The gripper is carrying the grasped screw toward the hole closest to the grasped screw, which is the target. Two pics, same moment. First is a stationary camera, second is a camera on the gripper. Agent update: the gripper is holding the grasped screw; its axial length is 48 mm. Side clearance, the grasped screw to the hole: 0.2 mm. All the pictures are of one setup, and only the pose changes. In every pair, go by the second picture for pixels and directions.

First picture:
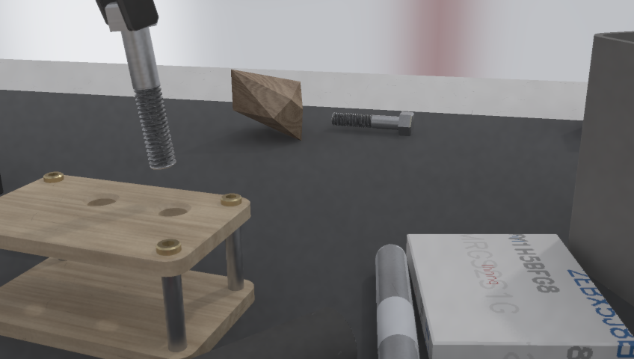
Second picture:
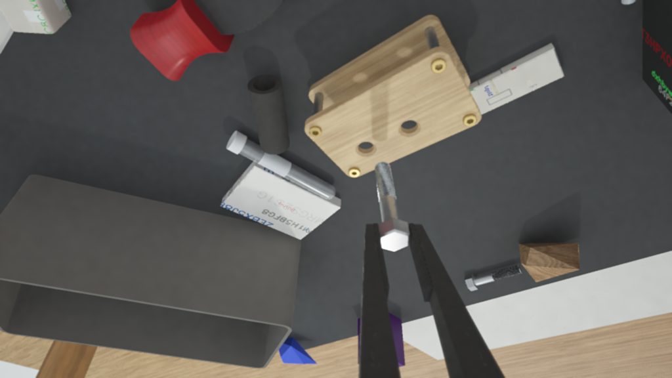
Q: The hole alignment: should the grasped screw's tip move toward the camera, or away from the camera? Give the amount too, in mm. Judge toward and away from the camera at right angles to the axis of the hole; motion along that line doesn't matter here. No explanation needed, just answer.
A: 2.3 mm toward
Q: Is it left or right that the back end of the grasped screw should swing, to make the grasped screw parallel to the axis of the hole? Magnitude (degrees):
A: 3° left
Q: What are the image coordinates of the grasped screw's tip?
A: x=382, y=167
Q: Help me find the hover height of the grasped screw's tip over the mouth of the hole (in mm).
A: 11.1

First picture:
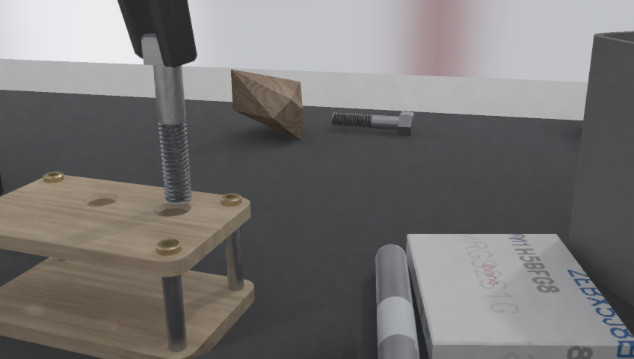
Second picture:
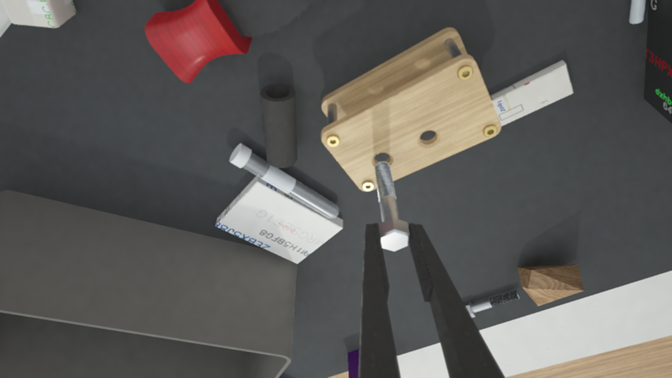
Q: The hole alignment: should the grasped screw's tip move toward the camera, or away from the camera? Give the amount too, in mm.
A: 2.1 mm toward
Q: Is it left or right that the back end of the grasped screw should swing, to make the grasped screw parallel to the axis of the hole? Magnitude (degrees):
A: 0°
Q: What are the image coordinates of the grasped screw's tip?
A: x=382, y=167
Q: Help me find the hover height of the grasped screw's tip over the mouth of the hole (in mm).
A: 2.3

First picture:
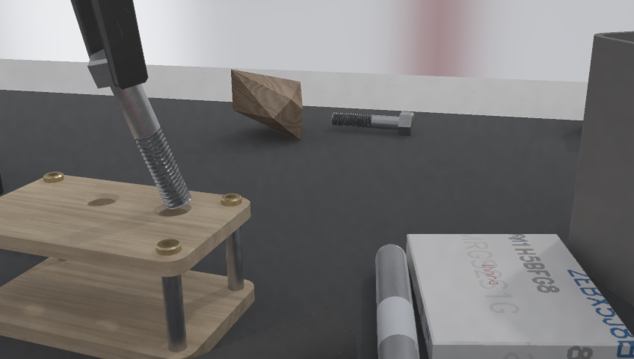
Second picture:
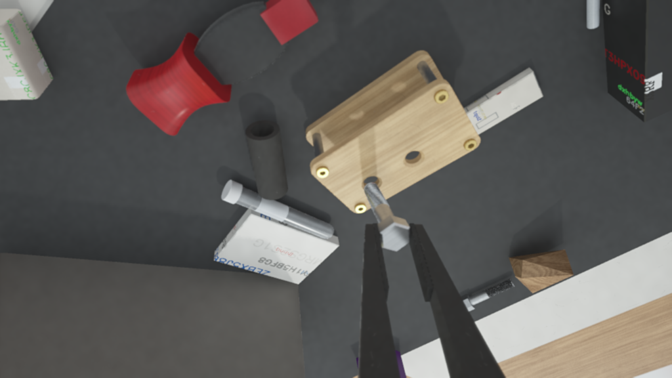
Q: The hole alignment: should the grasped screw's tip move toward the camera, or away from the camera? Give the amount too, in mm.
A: 1.7 mm toward
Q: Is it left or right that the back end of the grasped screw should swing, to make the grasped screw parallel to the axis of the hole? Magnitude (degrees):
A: 5° left
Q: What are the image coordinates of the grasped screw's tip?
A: x=371, y=189
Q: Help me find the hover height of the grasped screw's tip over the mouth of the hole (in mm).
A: 1.9
